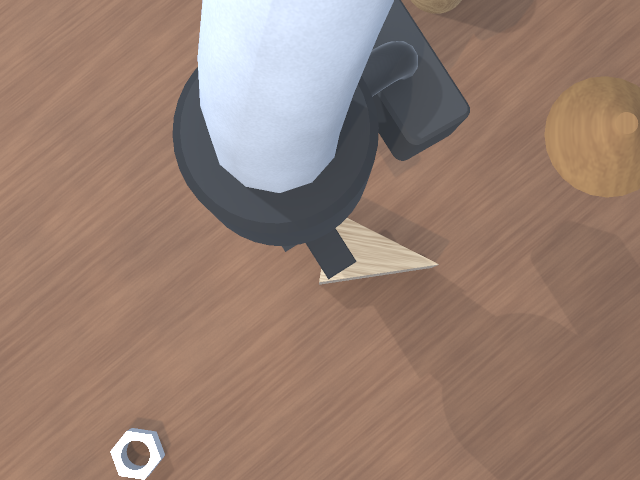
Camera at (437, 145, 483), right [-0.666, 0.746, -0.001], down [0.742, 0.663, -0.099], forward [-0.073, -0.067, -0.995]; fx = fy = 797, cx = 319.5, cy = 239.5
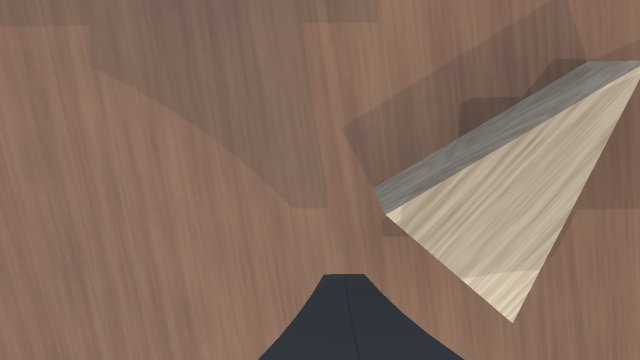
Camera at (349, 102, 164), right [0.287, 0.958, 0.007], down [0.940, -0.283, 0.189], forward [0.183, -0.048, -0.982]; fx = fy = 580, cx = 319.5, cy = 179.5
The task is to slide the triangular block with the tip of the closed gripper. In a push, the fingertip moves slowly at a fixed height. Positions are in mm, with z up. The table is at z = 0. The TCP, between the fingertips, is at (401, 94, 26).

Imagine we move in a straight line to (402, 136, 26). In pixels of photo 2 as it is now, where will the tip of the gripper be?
(507, 238)

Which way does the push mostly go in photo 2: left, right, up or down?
right

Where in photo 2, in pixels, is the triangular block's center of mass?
(494, 190)

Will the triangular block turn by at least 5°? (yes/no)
yes
